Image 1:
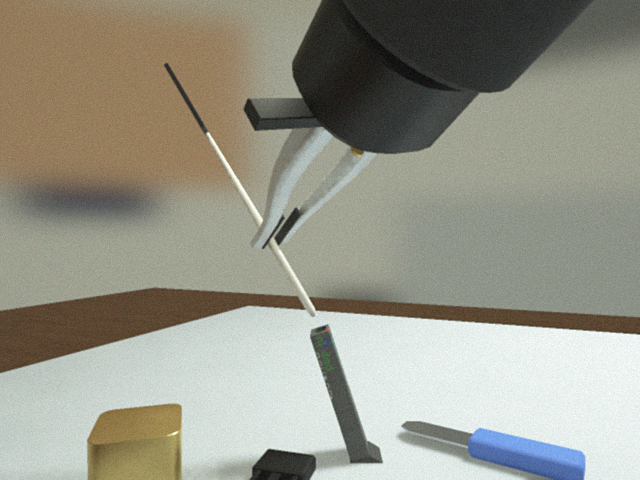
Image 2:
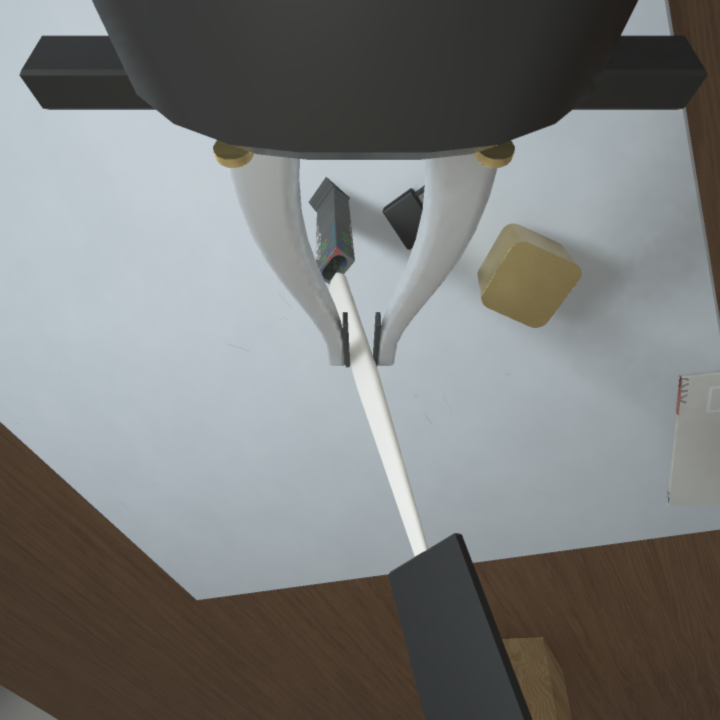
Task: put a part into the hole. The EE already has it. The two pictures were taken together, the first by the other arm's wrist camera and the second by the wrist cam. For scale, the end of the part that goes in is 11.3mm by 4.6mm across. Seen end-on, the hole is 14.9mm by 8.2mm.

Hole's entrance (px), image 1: (319, 329)
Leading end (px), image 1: (314, 315)
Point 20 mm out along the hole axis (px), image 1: (308, 296)
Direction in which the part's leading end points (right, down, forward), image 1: [0.51, 0.86, 0.01]
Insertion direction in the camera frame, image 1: [0.31, 0.95, 0.01]
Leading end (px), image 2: (335, 278)
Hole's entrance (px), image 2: (334, 268)
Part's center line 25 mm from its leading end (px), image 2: (347, 315)
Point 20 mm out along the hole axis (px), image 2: (335, 291)
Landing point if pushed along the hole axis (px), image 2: (335, 268)
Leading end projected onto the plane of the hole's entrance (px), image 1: (318, 329)
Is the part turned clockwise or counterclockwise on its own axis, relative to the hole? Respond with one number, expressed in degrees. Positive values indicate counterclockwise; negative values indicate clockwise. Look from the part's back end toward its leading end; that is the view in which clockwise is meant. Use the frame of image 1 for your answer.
+6.3
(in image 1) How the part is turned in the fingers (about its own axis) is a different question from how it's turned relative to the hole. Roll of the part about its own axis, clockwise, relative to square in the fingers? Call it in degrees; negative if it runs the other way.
+32.8
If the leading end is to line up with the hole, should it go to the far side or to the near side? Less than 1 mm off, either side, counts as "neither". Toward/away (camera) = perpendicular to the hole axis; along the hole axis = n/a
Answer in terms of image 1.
neither
